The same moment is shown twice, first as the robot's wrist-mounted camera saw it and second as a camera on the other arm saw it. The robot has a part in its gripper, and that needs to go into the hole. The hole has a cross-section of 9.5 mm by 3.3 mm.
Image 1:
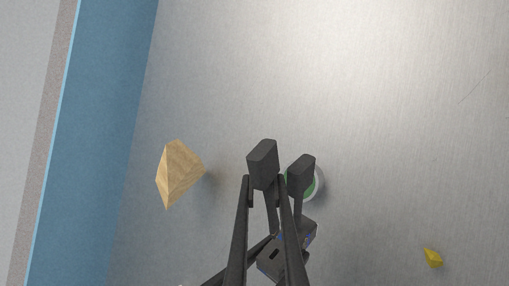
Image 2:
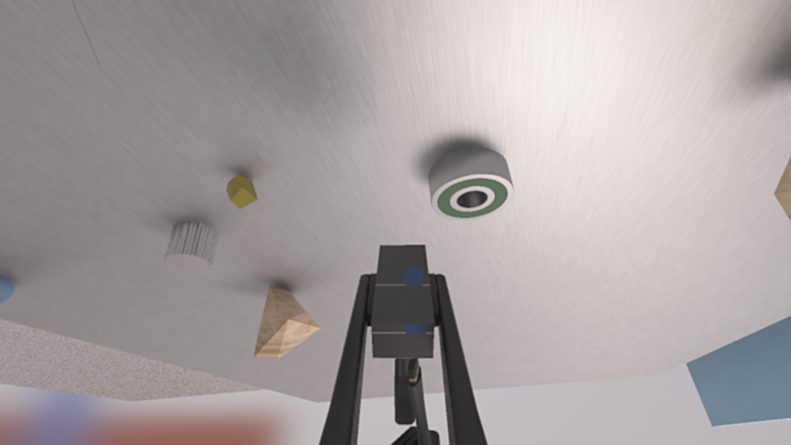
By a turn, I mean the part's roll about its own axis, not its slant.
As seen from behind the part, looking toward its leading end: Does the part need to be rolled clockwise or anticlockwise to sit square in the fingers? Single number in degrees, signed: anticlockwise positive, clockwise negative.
29
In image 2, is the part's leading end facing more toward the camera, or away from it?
Toward
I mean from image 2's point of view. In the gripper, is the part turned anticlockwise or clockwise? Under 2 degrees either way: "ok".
Anticlockwise
